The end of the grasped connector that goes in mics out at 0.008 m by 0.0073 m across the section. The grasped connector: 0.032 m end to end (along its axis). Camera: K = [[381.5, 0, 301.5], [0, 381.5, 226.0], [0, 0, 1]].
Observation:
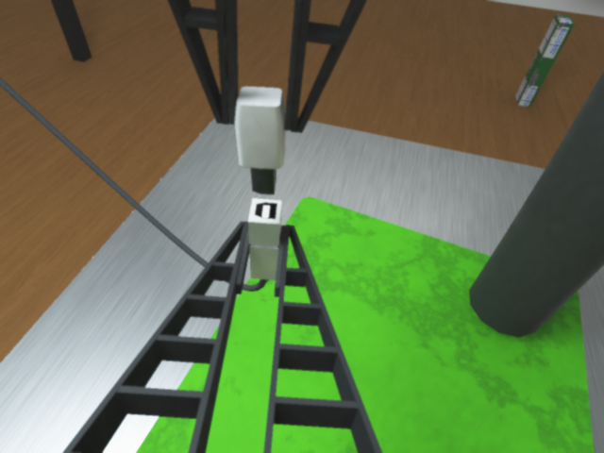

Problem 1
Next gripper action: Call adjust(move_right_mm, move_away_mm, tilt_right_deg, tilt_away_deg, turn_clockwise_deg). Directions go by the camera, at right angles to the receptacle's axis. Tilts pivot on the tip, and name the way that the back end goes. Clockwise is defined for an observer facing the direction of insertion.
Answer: adjust(0.6, 4.5, 2, 0, 0)

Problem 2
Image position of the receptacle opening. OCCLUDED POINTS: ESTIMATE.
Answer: (265, 210)

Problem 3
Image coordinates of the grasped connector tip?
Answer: (264, 186)

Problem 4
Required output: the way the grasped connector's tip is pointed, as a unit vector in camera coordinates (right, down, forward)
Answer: [-0.04, 0.67, 0.74]

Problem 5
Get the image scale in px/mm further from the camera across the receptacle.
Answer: 1.9

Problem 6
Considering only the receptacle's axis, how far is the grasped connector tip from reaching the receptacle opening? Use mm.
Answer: 15.4 mm

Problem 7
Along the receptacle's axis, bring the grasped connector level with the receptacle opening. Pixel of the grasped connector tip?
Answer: (264, 219)

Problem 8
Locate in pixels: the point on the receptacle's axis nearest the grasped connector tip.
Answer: (266, 177)

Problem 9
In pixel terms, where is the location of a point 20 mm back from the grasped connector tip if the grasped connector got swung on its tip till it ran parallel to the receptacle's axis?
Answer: (264, 135)

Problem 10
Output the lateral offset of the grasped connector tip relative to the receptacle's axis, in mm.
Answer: 4.6 mm
